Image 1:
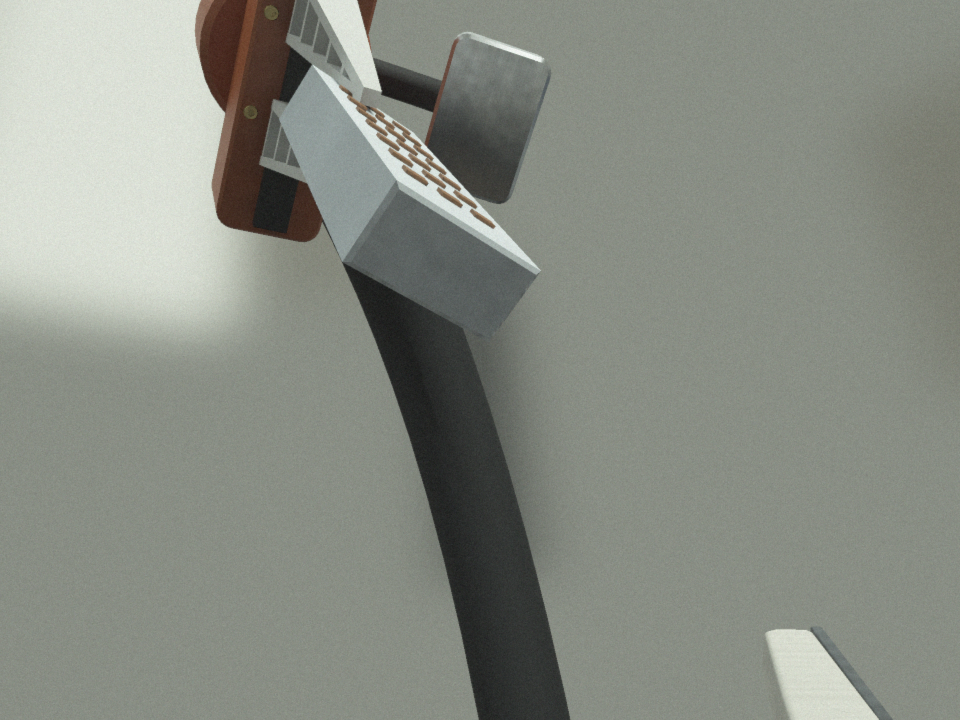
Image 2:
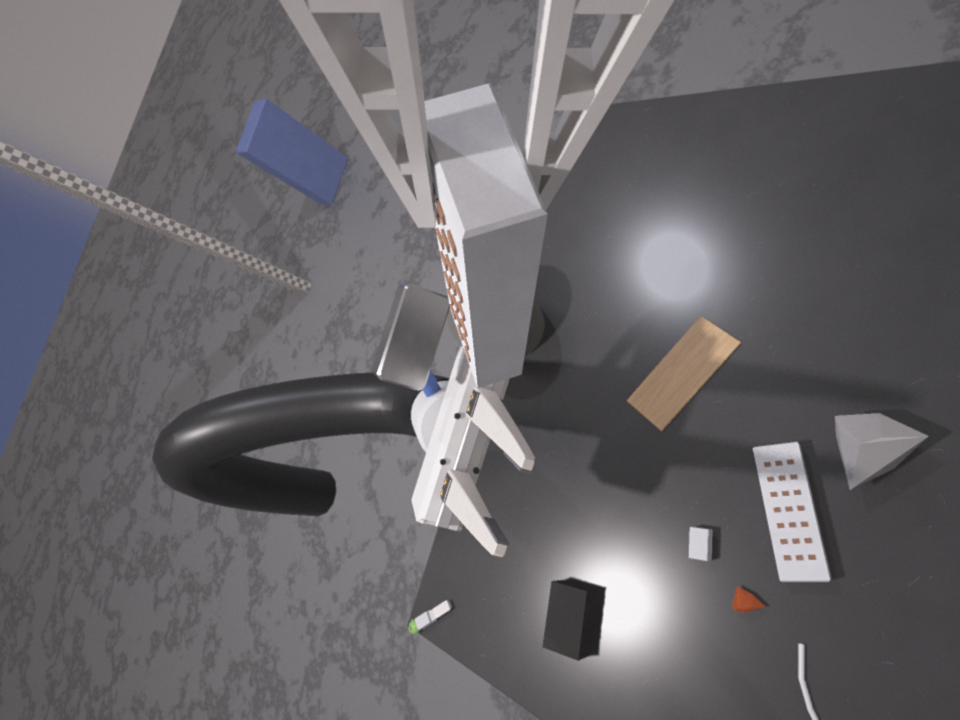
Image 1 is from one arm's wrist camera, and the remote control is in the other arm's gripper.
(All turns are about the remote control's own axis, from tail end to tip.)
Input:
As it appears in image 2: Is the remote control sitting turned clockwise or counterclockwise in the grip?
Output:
Counterclockwise

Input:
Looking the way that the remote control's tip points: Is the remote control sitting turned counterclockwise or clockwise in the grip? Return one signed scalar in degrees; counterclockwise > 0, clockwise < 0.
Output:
+18

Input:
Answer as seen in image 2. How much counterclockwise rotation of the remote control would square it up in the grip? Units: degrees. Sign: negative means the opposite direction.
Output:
-18
